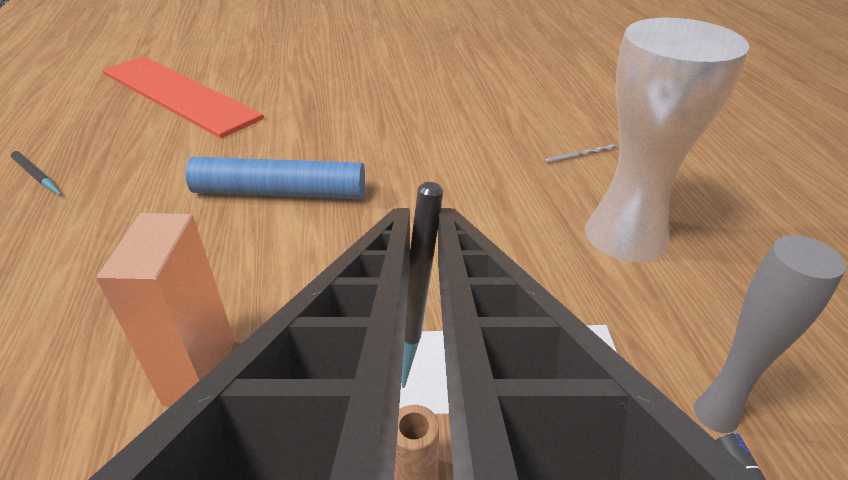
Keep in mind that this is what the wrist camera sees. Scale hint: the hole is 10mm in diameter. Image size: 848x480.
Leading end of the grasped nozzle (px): (403, 386)
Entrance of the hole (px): (413, 425)
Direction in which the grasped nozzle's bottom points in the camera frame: [-0.12, 0.84, 0.54]
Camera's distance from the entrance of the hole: 19.9 cm
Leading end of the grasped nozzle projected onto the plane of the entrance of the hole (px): (404, 425)
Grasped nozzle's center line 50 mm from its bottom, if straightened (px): (398, 267)
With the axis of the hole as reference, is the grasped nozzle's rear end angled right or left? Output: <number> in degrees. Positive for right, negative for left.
+7.0
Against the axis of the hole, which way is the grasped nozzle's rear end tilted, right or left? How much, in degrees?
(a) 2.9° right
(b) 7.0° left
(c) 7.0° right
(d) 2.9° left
c
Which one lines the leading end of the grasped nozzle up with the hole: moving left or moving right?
Right
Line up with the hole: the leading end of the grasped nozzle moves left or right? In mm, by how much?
Right, 3 mm
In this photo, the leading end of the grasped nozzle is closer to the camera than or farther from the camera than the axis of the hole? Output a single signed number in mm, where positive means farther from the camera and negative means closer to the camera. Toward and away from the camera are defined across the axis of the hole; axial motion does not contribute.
0
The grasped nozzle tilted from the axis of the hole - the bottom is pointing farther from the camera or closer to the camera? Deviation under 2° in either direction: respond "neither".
Closer
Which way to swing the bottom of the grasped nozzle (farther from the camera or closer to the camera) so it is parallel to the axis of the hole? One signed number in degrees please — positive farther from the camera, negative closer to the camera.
+7.2
